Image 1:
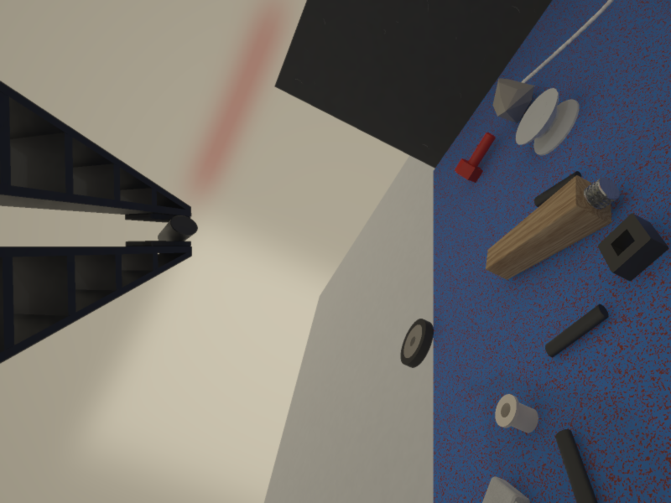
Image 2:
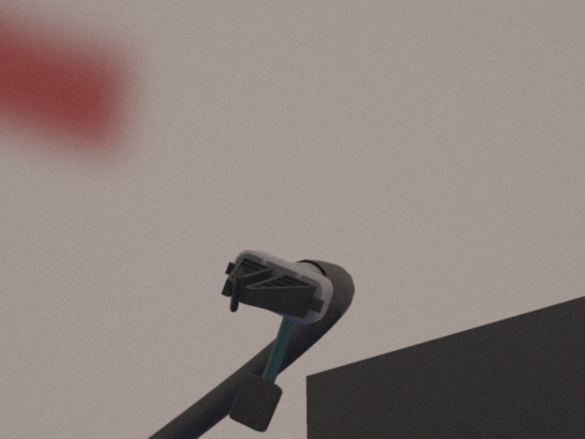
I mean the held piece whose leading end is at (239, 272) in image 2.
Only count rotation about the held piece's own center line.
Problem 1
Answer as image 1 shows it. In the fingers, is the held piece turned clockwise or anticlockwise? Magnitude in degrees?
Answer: 21° clockwise
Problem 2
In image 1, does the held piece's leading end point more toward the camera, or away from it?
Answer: Away
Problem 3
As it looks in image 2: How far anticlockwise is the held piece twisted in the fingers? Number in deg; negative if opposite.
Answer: 21
